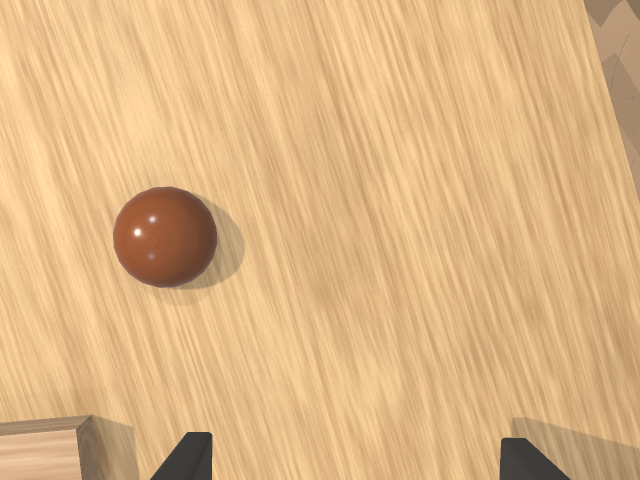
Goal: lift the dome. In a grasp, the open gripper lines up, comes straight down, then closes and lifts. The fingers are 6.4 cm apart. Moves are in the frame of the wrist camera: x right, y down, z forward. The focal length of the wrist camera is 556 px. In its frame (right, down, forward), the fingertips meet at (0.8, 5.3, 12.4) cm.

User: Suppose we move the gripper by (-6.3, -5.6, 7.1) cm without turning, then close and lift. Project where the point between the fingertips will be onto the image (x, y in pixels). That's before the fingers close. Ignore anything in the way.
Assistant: (161, 232)

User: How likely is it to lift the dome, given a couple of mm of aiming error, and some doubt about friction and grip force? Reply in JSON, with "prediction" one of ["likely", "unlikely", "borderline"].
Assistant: {"prediction": "likely"}
